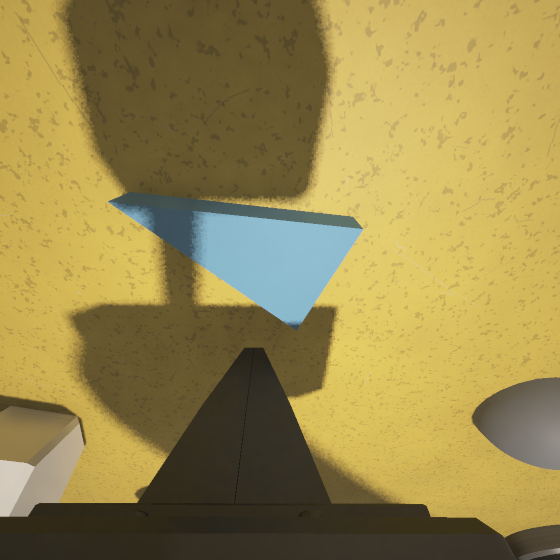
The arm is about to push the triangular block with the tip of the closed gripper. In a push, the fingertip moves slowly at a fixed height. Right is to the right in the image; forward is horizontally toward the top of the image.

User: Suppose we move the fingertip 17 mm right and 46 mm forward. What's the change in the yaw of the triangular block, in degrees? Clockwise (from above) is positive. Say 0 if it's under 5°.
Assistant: -39
